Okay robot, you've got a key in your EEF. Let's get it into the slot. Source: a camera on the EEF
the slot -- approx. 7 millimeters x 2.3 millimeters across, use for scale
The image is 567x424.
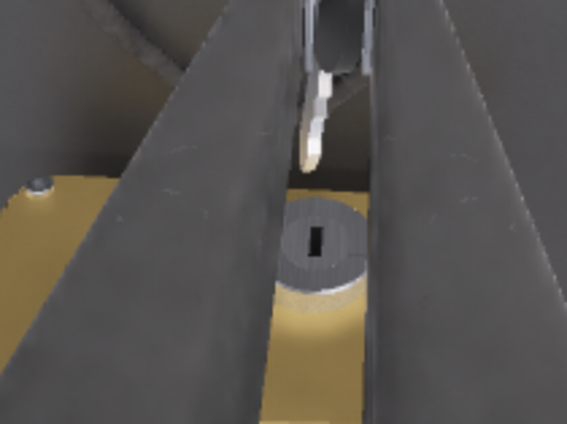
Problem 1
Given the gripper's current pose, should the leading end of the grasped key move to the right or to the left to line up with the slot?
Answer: right
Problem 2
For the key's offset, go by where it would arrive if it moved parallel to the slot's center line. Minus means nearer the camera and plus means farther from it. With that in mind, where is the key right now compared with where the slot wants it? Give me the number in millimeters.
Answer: -12.9 mm
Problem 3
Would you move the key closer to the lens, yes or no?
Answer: No
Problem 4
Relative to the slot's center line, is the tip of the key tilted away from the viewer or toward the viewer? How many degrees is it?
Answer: 0°
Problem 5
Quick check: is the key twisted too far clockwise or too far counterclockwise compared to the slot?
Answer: counterclockwise
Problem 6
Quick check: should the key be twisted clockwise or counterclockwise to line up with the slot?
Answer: clockwise
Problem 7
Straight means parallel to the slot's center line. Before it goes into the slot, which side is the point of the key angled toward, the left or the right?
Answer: It's angled toward the left.
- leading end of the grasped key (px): [306, 166]
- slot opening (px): [315, 241]
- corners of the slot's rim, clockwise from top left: [310, 226], [323, 227], [321, 257], [308, 256]
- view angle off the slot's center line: 44°
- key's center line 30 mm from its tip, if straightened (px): [322, 4]
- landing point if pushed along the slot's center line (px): [294, 299]
